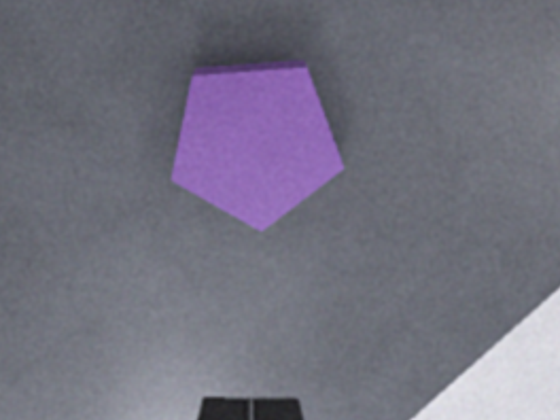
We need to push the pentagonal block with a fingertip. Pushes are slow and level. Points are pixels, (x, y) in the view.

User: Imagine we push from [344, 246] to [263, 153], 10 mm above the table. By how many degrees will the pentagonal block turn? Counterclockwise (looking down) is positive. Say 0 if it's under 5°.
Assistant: 0
